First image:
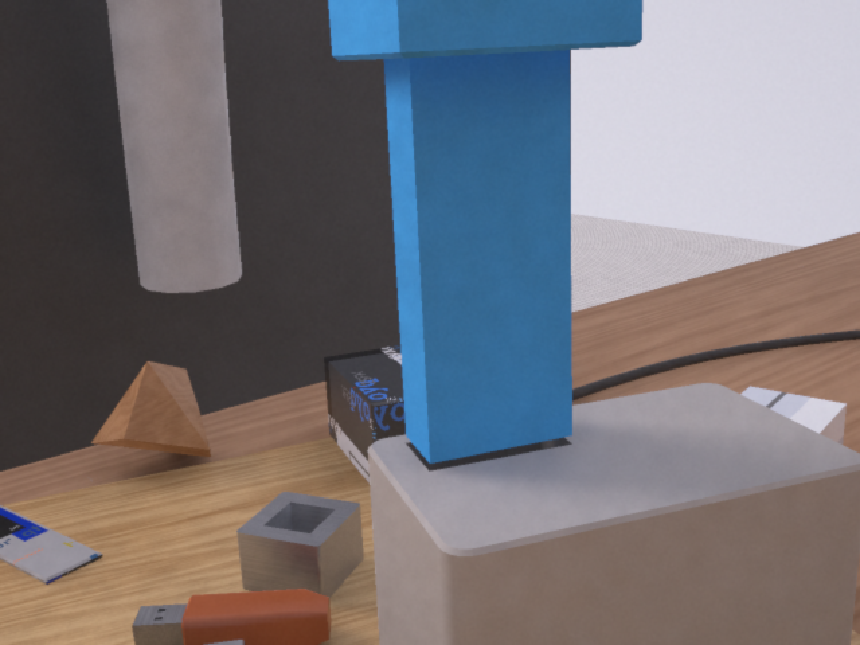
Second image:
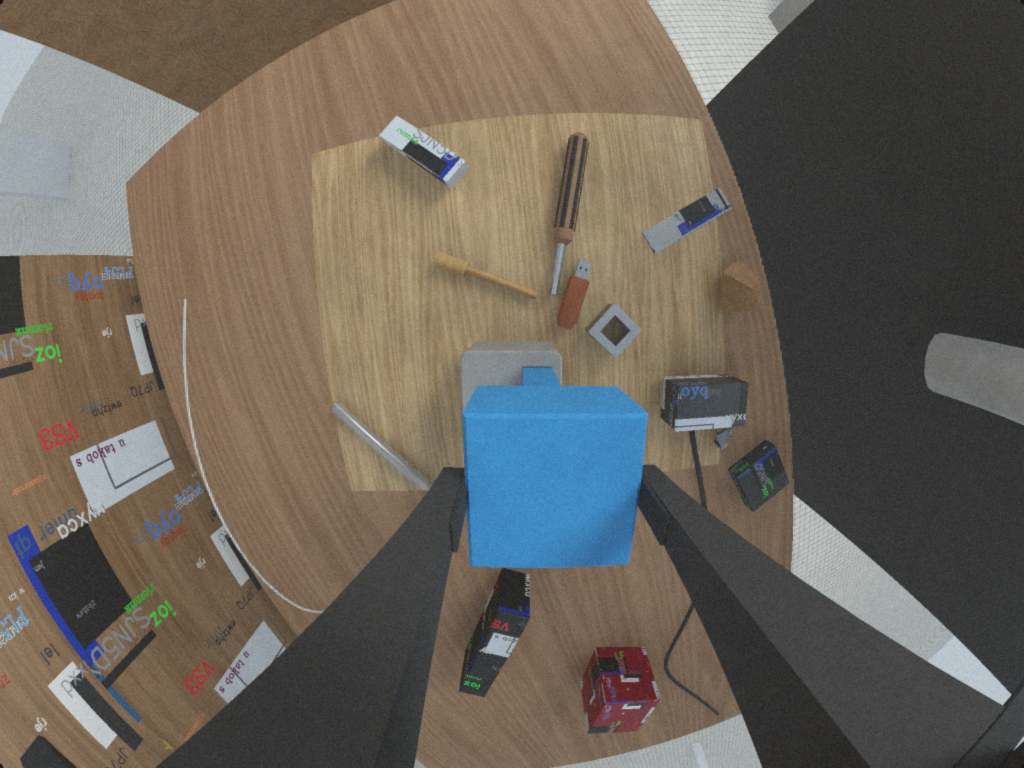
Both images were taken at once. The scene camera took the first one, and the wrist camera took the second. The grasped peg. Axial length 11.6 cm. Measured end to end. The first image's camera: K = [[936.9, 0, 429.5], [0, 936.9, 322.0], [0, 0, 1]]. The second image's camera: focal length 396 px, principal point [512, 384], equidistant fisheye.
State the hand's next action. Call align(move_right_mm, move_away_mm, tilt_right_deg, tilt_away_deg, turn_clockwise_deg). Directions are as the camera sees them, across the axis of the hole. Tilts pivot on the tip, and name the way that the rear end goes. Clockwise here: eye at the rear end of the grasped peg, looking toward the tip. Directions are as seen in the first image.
align(-0.1, -0.1, 1, 0, 0)
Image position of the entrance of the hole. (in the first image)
[488, 443]
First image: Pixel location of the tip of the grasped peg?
[488, 436]
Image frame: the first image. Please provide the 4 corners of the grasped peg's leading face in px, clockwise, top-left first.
[406, 436], [540, 411], [572, 435], [430, 463]
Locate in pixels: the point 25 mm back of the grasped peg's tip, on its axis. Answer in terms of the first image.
[484, 326]
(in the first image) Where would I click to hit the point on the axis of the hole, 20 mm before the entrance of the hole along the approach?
[486, 356]
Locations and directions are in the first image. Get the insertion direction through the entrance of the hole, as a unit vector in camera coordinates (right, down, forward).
[0.04, 0.96, 0.28]
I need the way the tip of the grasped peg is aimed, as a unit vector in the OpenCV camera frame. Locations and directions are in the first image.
[0.05, 0.96, 0.28]
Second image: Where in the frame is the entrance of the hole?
[536, 396]
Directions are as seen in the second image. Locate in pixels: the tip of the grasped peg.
[537, 397]
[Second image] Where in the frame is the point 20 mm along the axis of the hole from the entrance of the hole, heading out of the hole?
[538, 406]
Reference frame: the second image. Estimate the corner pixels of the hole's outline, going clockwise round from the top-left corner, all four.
[522, 366], [552, 366], [550, 425], [522, 425]
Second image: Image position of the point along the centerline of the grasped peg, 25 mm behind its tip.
[539, 409]
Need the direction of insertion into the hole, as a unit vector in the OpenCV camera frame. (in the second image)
[0.03, -0.20, 0.98]
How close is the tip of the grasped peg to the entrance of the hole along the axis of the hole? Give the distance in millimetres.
1.7 mm
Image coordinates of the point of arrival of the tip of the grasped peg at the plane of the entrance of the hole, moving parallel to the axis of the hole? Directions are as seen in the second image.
[537, 396]
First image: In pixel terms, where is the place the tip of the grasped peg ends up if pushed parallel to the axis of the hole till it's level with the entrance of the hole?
[488, 443]
